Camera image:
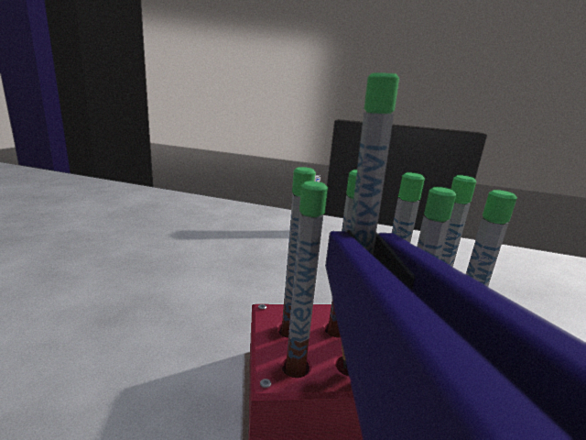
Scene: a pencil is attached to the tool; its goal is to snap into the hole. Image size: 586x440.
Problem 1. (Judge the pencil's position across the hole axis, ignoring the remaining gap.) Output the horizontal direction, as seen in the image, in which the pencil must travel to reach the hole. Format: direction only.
right
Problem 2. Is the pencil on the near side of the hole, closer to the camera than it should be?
Yes
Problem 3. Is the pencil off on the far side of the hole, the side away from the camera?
No
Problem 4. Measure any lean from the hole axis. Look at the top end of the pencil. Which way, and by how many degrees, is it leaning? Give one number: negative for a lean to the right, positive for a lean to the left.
+2°
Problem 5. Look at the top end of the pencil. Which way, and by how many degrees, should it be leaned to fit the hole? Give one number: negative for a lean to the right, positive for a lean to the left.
-2°
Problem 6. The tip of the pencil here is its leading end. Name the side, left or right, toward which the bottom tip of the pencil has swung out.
right
